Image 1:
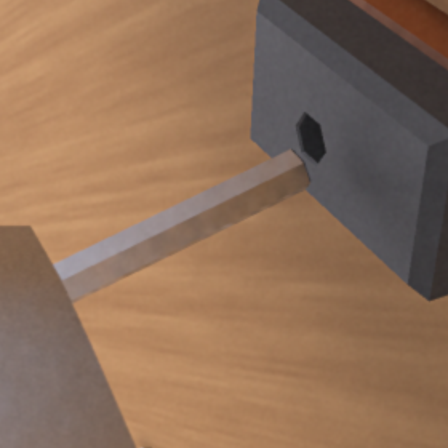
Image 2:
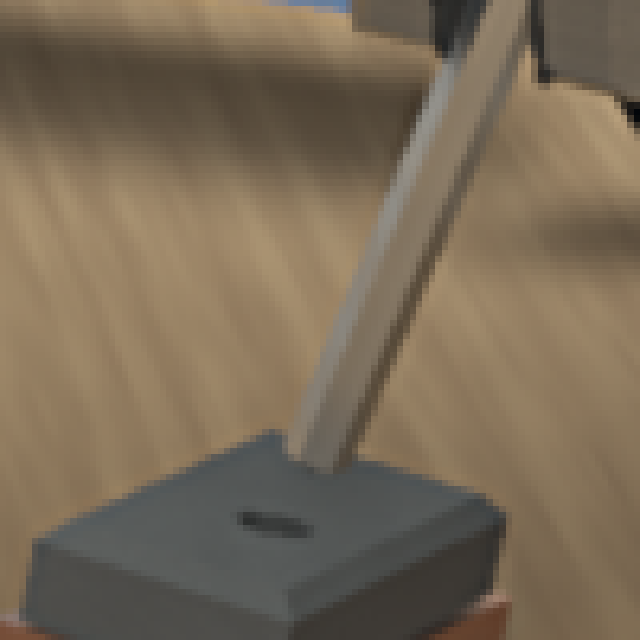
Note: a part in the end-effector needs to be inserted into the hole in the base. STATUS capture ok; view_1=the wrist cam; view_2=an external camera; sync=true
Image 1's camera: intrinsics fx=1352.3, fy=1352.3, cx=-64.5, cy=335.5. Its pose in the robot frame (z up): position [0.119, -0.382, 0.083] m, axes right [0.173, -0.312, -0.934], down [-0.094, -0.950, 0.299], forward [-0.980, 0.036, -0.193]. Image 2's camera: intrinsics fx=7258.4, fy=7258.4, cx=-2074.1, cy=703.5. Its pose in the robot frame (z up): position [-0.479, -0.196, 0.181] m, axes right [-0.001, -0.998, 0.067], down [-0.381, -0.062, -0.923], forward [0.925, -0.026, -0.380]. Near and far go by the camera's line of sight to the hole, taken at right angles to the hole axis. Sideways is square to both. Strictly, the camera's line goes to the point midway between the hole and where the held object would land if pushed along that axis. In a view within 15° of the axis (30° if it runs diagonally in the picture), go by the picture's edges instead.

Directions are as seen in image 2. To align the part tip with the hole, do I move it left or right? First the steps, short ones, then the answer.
Leading end at (314, 460), hole at (276, 523)
Gap along the axis ≈ 3.7 mm
Pushed straight in, it lands at (304, 510)
Its miss has a component of 24.8 px right
Scale that way ≈ 15.13 px/mm
Offset = 24.8 / 15.13 = 1.6 mm
Final answer: left

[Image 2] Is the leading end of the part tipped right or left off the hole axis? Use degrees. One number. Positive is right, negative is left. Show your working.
Leading end at (314, 460)
30 mm back along its center line: (476, 75)
If it were straight, that would be at (399, 46)
The difference has a component of 80.9 px right
At about 15.57 px/mm, that's 80.9 / 15.57 = 5.2 mm
Its back end leans asin(5.2 / 30) = 10° that way, so its leading end points left
Final answer: -10

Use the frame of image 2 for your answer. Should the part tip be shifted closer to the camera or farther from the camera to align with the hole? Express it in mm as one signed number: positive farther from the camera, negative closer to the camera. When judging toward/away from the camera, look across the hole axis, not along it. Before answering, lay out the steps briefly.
Image 2: leading end at (314, 460), hole at (276, 523)
Image 1: leading end at (299, 168), hole at (310, 139)
Let g be the gap along the axis, d the offset away from image 2's camera, and s the offset to the right in image 2
s ≈ 1.6 mm
In image 2 it looks 4.7 mm out along the axis: 0.95 g + 0.32 d = 4.7
In image 1 it looks 1.8 mm out along the axis: 0.88 g - 0.46 d + 0.12 s = 1.8
Solving: g = 3.7 mm, d = 3.6 mm
Final answer: -3.6

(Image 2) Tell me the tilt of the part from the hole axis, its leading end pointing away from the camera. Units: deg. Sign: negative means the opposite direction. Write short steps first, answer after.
If it were straight, the part would be seen about 72° from end-on
It's seen about 68° from end-on
Its back end leans 72 - 68 = 4° closer to the camera, so its leading end points farther from the camera
Final answer: 4

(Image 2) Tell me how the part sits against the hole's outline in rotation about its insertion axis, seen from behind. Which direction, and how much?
Clockwise, 8 degrees

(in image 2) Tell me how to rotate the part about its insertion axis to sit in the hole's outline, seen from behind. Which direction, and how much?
Counterclockwise, 8 degrees
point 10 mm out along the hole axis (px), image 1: (225, 165)
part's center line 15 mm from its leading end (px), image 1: (169, 232)
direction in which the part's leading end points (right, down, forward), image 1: [0.90, -0.44, 0.07]
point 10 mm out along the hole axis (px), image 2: (304, 387)
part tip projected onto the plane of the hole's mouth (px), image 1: (331, 158)

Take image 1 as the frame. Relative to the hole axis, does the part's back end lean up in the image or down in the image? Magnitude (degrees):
8 deg down

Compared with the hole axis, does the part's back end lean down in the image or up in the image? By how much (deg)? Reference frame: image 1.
8 deg down
